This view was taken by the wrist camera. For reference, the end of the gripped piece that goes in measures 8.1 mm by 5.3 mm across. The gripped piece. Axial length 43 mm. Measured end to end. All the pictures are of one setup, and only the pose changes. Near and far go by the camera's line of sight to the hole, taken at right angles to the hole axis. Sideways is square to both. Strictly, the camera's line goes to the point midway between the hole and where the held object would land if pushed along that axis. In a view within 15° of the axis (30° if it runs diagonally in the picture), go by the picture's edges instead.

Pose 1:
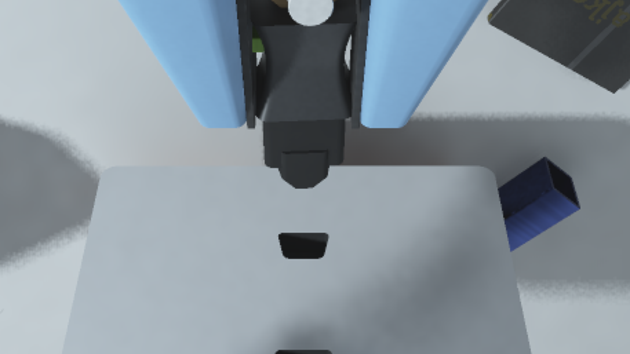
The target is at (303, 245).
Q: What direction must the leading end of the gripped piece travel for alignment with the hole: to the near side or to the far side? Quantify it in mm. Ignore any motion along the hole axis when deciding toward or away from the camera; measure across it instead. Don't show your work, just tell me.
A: 4 mm to the far side
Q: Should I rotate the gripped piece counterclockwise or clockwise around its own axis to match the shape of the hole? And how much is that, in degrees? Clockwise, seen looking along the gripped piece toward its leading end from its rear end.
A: 3 degrees clockwise
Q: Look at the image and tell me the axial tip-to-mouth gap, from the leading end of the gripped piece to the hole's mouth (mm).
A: 18

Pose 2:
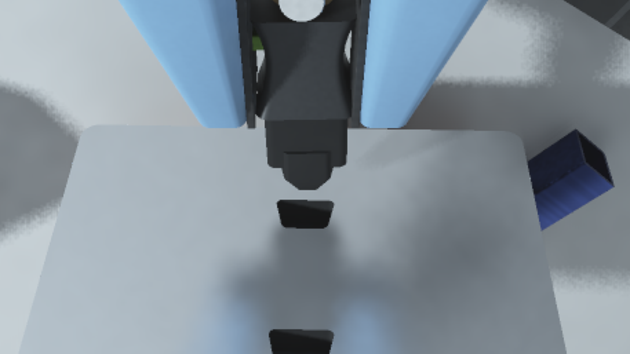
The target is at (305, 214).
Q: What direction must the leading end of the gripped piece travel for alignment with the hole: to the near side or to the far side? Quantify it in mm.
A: 3 mm to the near side
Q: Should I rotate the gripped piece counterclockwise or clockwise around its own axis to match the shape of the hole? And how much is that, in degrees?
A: 1 degree clockwise
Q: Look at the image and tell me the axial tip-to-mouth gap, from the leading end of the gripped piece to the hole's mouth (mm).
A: 3

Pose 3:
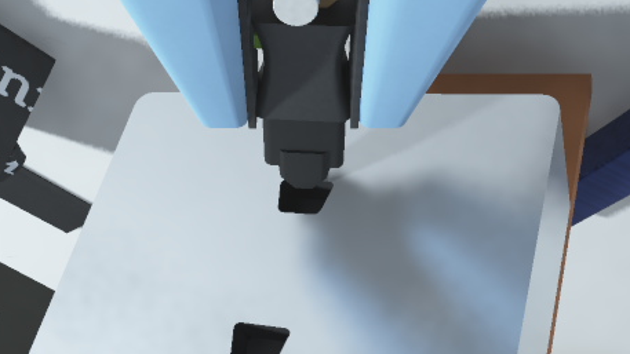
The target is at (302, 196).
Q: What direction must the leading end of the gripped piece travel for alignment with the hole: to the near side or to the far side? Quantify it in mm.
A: 1 mm to the near side
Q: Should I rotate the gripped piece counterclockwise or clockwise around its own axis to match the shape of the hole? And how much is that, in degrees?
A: 13 degrees clockwise
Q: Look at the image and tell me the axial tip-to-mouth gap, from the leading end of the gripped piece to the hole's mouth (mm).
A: 1

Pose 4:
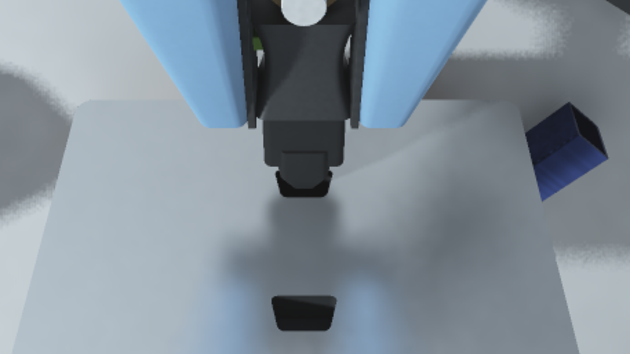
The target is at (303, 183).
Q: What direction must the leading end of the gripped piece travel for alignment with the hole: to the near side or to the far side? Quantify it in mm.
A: 0 mm
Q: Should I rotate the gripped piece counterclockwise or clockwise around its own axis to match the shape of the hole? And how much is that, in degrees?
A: 0 degrees
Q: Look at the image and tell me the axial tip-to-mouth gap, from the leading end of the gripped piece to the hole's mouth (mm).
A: 0

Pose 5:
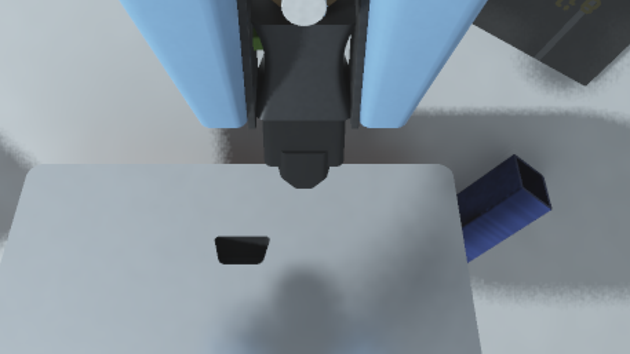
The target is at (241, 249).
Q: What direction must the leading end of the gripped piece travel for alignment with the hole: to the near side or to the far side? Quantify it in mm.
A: 3 mm to the near side
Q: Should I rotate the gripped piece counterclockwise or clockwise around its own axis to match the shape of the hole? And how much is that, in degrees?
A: 0 degrees
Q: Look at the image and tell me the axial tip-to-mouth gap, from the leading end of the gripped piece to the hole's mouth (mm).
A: 10

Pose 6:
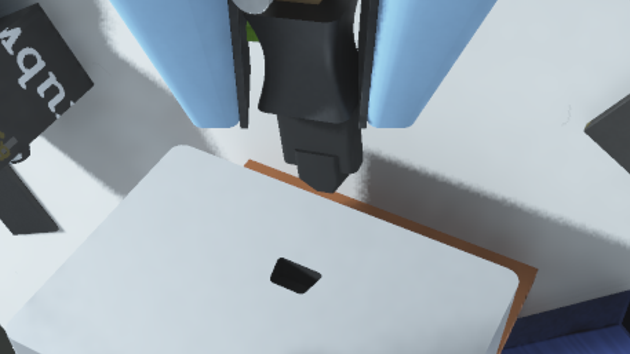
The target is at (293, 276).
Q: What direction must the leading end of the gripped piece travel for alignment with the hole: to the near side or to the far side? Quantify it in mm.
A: 3 mm to the far side
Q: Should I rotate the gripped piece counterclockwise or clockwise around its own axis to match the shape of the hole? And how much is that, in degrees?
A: 7 degrees clockwise
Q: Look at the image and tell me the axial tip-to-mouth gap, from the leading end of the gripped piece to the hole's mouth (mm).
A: 24

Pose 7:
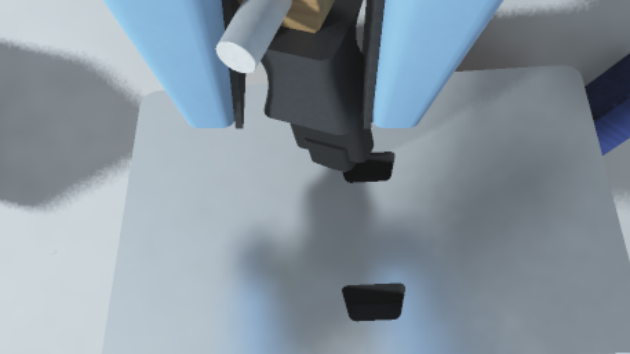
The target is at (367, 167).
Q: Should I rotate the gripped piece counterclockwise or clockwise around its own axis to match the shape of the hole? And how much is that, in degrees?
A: 25 degrees counterclockwise
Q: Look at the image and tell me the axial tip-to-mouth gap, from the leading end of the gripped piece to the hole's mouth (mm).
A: 1

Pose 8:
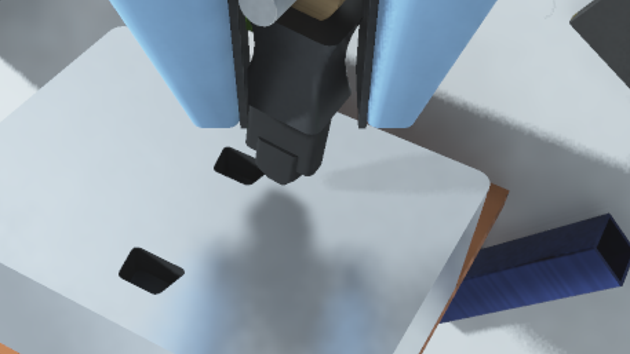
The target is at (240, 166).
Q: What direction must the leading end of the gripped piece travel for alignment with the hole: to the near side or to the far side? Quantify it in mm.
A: 4 mm to the far side
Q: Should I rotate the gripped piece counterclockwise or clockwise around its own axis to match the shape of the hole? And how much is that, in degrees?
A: 0 degrees
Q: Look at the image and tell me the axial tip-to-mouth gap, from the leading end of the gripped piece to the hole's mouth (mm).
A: 2
